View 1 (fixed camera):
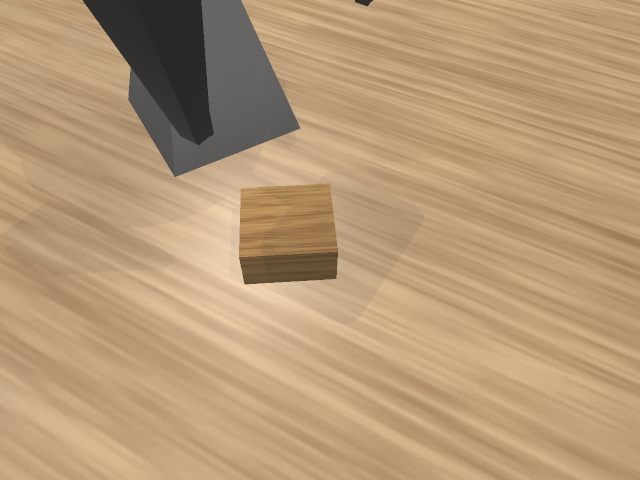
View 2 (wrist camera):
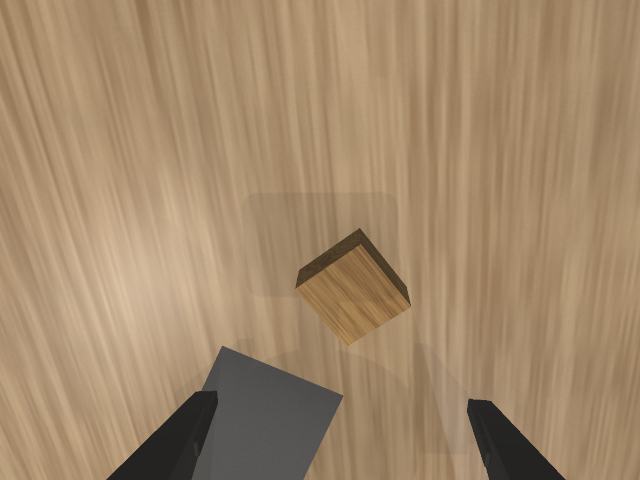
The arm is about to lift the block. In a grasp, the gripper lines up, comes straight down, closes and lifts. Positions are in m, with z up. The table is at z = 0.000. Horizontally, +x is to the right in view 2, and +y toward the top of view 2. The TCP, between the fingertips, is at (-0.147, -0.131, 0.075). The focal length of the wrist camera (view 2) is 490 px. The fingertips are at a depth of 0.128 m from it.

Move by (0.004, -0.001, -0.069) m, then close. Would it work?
Yes.

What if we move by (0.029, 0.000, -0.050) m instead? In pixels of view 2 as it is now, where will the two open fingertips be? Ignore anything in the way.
(333, 303) and (519, 308)

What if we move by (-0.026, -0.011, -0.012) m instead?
(142, 397) and (361, 405)

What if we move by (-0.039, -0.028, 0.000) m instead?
(93, 470) and (317, 479)

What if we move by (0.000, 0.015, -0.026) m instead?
(235, 296) and (453, 301)

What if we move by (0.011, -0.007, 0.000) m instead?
(259, 419) and (505, 428)

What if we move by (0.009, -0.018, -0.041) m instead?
(275, 359) and (461, 365)

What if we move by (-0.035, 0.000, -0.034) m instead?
(138, 323) and (334, 328)
